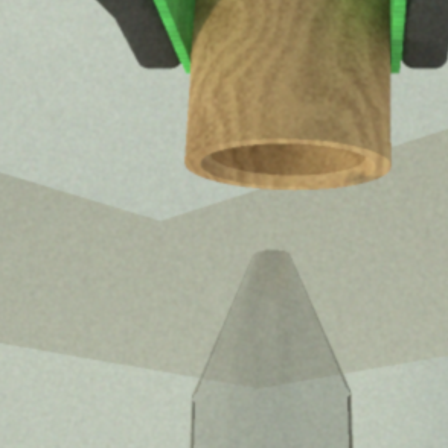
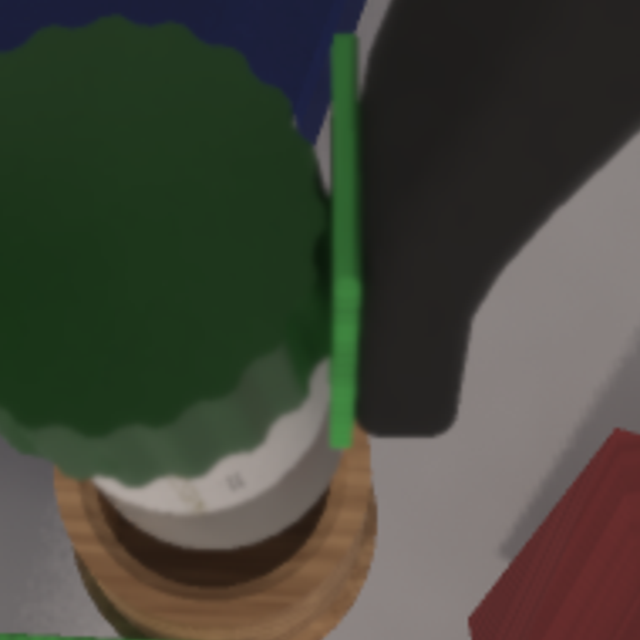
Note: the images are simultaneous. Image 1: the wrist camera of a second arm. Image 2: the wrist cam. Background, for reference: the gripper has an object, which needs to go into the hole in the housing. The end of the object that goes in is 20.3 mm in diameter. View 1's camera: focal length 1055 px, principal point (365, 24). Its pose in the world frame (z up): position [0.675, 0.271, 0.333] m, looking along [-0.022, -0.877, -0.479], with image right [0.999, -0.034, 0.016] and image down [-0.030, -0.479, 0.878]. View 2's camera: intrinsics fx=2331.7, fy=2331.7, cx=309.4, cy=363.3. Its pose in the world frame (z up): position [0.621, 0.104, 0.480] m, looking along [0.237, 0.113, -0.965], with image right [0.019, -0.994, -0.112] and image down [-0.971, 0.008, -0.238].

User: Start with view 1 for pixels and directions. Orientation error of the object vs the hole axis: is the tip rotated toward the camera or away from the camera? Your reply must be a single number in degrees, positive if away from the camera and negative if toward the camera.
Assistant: +6
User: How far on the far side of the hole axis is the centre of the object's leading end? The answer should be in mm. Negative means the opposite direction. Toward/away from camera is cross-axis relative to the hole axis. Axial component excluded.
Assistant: +3.5
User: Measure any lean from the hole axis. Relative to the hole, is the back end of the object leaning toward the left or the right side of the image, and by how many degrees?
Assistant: Toward the right side, 2 degrees
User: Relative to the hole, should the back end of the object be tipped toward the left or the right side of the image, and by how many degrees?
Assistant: Toward the left side, 2 degrees
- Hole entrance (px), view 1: (288, 166)
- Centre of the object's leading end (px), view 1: (271, 255)
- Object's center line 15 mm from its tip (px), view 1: (271, 369)
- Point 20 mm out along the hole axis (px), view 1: (284, 317)
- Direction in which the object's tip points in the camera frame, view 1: [-0.05, -0.88, 0.47]
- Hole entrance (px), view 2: (212, 466)
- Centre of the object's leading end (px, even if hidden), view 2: (246, 471)
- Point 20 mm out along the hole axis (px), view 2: (203, 423)
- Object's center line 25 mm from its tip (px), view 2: (202, 395)
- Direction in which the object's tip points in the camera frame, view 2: [0.10, 0.27, 0.96]
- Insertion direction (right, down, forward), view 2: [0.00, 0.22, 0.98]
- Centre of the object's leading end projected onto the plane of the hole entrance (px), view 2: (249, 493)
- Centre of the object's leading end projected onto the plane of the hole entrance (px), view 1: (274, 172)
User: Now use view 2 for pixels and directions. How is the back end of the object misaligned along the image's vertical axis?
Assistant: Tilted up
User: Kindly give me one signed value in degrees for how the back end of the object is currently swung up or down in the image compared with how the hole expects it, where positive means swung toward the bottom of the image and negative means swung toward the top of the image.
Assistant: -3°
